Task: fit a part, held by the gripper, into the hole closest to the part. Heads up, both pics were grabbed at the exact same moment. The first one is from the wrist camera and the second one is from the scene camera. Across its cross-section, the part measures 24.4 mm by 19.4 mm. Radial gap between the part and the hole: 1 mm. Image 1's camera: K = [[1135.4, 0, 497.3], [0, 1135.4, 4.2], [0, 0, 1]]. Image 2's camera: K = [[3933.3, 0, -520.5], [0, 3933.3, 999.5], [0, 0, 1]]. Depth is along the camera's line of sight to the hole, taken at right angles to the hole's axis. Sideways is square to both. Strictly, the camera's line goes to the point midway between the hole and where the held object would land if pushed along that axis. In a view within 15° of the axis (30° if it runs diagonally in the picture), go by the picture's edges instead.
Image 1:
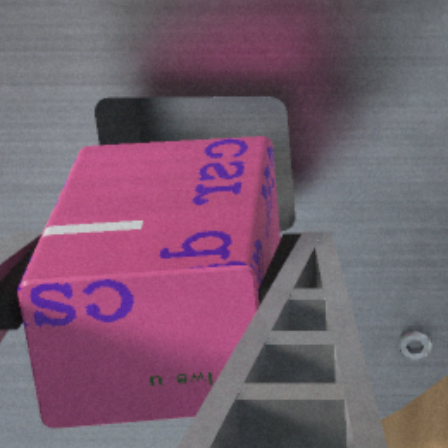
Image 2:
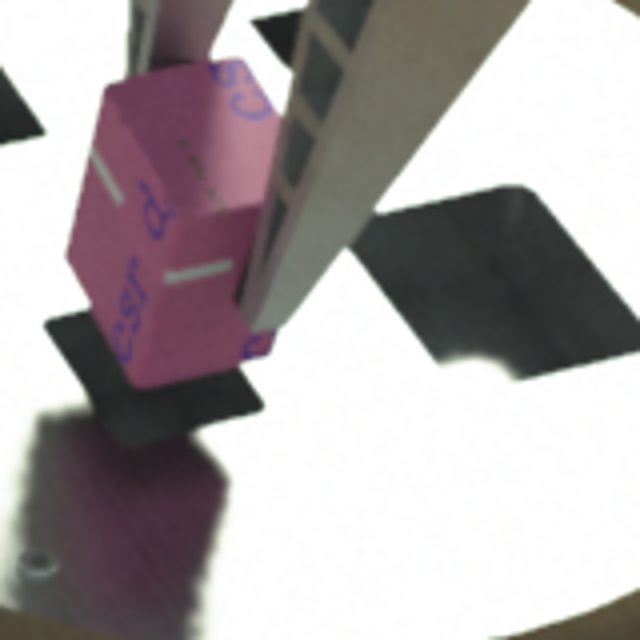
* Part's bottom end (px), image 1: (183, 205)
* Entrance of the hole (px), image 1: (196, 166)
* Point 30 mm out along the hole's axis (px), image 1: (132, 294)
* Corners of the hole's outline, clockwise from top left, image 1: (92, 97), (285, 96), (296, 231), (112, 232)
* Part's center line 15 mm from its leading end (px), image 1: (166, 271)
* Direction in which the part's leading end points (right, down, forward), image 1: [-0.12, -0.36, 0.92]
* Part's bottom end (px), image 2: (166, 306)
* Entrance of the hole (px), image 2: (153, 365)
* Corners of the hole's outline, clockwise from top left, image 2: (34, 318), (183, 284), (275, 412), (121, 449)
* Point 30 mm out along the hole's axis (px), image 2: (186, 176)
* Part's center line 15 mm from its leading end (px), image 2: (189, 221)
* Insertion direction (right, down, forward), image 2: [-0.01, 0.64, 0.77]
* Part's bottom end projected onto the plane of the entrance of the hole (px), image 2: (155, 368)
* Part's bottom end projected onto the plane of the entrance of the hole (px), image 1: (202, 166)
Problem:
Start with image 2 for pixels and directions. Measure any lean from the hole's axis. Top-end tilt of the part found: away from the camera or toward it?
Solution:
The top end is tilted 6° toward the camera.
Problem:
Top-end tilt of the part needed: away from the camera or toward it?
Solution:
The top end needs tilting 6° away from the camera.
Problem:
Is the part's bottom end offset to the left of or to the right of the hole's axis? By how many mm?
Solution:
0.4 mm right
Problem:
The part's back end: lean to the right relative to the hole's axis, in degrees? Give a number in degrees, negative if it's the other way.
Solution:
+3
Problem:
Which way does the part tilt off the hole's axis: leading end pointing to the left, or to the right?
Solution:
Left
